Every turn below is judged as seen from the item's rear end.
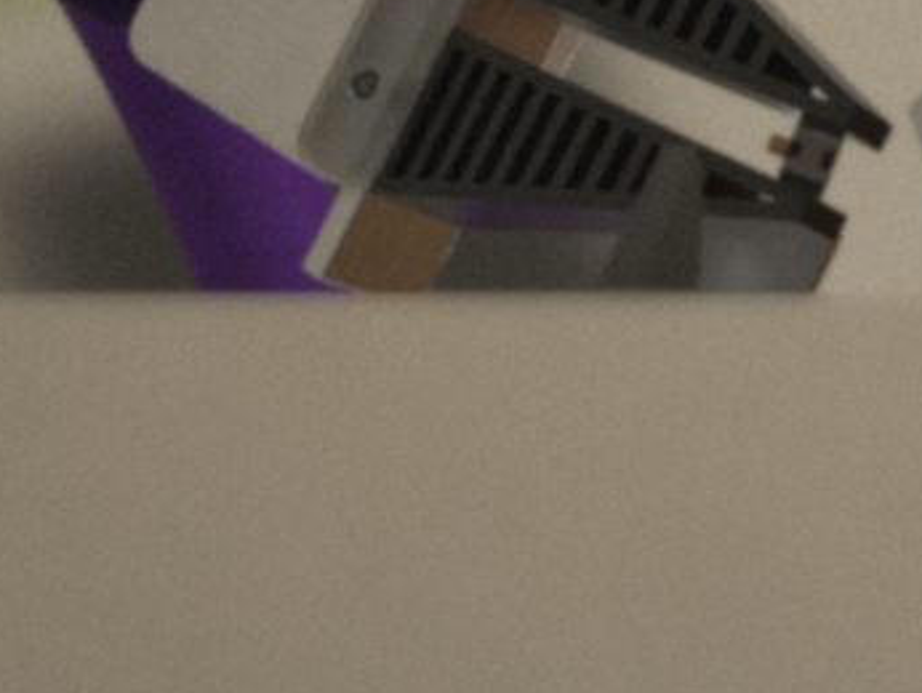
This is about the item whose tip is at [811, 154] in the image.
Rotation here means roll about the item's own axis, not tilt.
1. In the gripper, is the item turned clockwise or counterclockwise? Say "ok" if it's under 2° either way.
Clockwise
